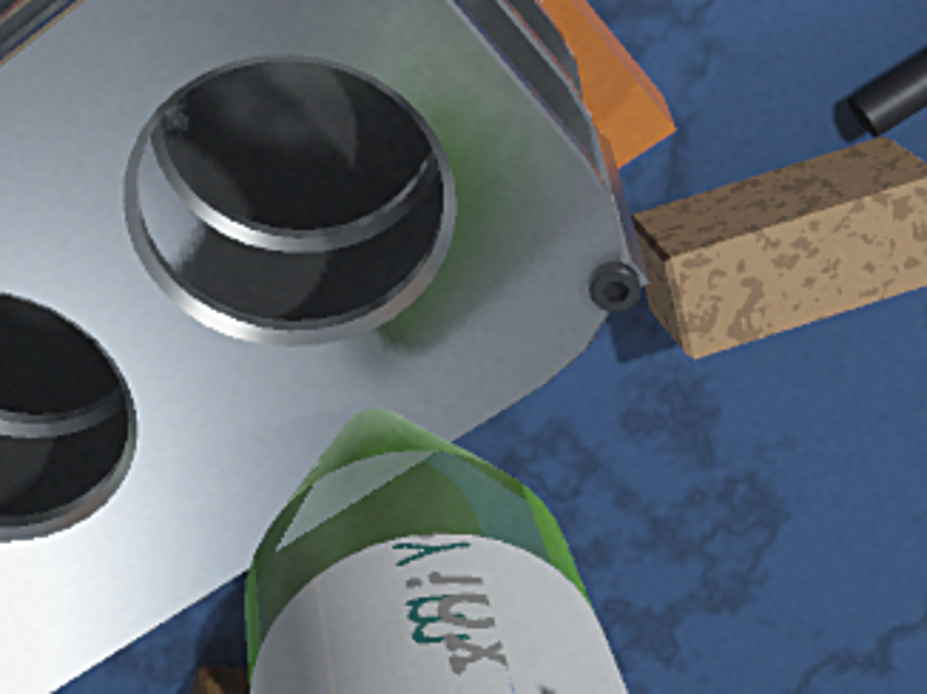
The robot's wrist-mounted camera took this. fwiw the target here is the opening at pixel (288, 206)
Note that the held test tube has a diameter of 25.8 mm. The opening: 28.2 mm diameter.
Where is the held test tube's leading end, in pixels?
(374, 439)
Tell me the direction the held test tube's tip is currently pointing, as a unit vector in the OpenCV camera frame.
[-0.07, -0.27, 0.96]
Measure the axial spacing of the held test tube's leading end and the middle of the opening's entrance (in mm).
6.7 mm
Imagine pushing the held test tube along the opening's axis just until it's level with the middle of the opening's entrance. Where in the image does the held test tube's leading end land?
(374, 394)
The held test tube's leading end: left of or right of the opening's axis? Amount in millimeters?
right, 8.8 mm
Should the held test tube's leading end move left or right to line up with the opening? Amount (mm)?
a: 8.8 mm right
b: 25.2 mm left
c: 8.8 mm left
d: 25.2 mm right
c
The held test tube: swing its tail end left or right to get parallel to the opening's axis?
left
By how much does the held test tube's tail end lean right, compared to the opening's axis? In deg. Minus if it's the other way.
6.8
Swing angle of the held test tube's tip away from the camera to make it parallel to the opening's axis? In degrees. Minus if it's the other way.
-7.4
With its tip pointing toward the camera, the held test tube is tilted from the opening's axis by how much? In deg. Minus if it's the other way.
-7.4
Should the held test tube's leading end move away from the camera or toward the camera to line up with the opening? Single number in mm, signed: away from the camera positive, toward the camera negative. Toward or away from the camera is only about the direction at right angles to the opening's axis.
-20.0
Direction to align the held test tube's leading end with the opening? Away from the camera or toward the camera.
toward
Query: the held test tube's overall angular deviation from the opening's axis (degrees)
10.0°
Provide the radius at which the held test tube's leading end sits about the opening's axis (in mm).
21.9 mm
